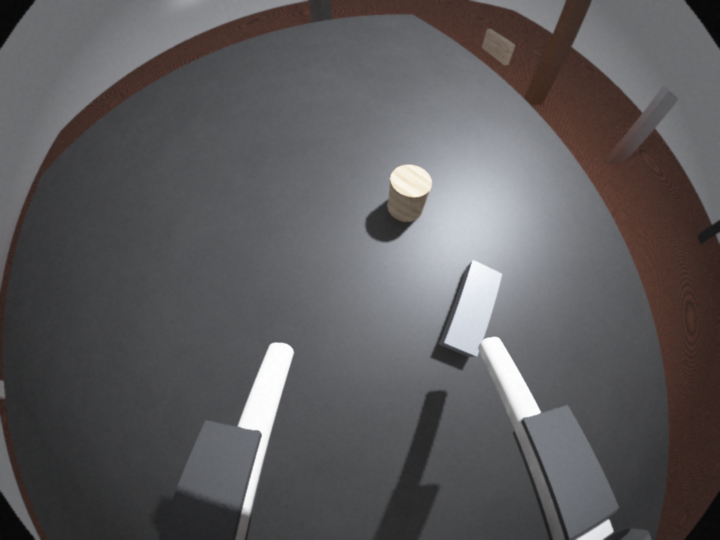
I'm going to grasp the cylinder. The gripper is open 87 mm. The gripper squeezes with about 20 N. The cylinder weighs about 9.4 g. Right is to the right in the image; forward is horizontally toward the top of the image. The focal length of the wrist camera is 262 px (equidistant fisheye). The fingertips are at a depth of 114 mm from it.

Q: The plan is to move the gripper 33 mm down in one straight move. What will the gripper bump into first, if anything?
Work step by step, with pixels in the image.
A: Path of the gripper's tip: (388, 350) to (383, 352)
Height above the table: 37 mm to 3 mm
After 23 mm, a finger hits the eraser at (467, 351).
Answer: The eraser
